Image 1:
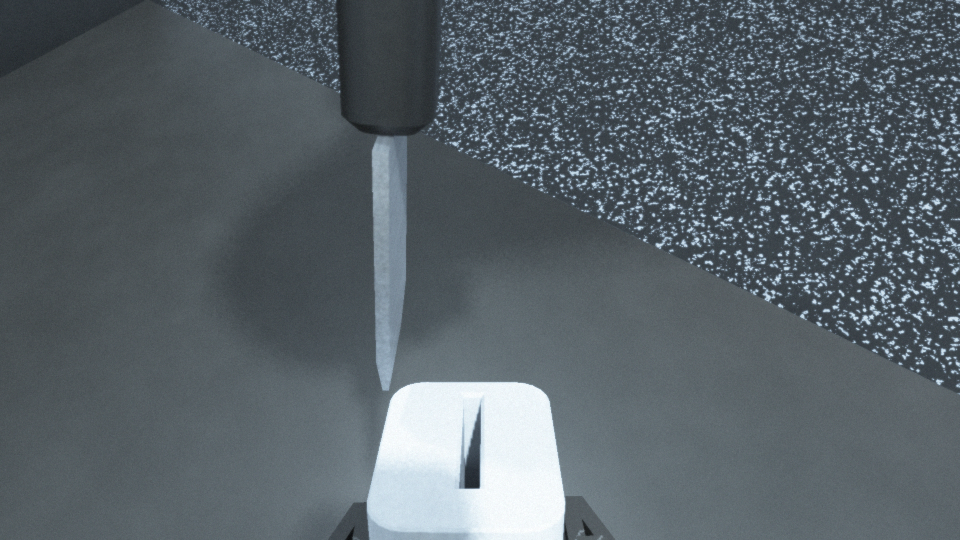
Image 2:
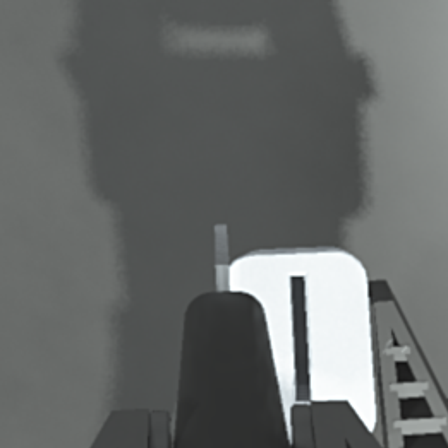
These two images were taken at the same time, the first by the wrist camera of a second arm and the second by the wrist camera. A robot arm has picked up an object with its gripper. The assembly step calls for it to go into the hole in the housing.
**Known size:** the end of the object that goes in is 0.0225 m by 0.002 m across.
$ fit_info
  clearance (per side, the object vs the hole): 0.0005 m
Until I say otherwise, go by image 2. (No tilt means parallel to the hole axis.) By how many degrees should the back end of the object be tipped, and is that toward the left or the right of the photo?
5°, toward the left.
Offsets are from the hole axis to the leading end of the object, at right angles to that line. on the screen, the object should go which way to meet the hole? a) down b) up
a
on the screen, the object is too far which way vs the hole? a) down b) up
b
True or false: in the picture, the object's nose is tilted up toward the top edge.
True
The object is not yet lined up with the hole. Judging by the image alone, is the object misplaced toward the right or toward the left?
Toward the left
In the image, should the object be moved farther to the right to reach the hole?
Yes
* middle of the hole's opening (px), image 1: (471, 435)
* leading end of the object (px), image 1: (392, 355)
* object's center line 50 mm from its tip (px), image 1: (391, 59)
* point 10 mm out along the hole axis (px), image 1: (470, 380)
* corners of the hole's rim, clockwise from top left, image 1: (463, 394), (481, 394), (480, 486), (458, 485)
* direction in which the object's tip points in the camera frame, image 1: [-0.06, 0.84, 0.54]
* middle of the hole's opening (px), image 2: (300, 338)
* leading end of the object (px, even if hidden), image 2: (223, 277)
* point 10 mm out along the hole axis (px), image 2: (299, 343)
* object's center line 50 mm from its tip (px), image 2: (227, 355)
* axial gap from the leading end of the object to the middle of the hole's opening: 7.4 mm
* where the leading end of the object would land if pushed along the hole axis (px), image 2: (225, 275)
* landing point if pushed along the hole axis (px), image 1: (394, 392)
